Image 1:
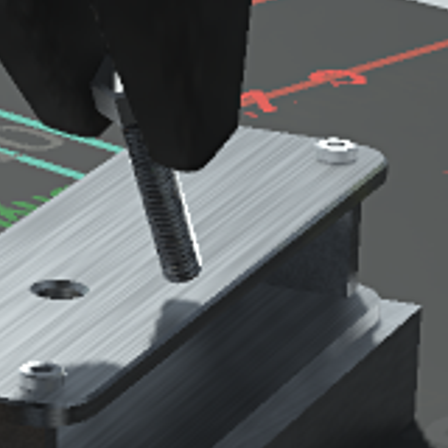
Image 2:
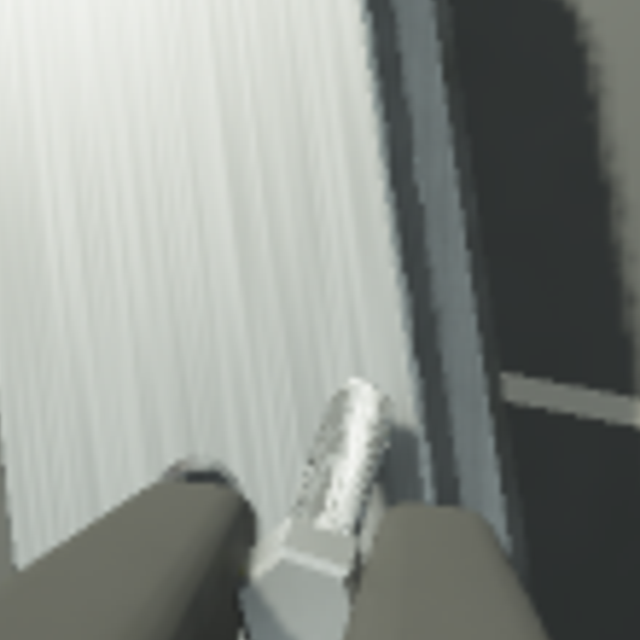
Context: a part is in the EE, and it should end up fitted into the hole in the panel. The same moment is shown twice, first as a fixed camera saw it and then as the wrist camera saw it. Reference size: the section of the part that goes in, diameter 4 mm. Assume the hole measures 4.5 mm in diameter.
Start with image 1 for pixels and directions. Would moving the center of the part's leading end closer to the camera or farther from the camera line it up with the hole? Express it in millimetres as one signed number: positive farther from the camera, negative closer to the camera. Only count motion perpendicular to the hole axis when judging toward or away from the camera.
0.5
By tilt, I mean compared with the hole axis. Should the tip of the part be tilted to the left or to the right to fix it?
The tip should be tilted to the left.
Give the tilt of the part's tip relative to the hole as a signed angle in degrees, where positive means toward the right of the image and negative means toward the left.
+13°
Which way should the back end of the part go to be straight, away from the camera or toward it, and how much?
Away from the camera, 26 degrees.
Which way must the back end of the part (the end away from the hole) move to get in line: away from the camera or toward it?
Away from the camera
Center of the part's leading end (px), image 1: (182, 270)
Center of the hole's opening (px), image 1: (59, 289)
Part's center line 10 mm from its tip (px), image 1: (161, 196)
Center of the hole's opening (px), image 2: (198, 503)
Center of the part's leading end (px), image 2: (361, 409)
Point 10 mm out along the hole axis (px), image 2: (160, 491)
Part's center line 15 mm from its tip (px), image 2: (327, 517)
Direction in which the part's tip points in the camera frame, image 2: [0.02, -0.24, 0.97]
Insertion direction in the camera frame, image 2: [0.05, 0.25, 0.97]
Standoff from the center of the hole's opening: 2.6 mm
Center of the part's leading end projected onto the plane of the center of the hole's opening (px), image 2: (368, 413)
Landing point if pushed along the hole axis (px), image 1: (181, 295)
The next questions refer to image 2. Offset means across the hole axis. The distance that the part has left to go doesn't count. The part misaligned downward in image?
No
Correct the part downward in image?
Yes
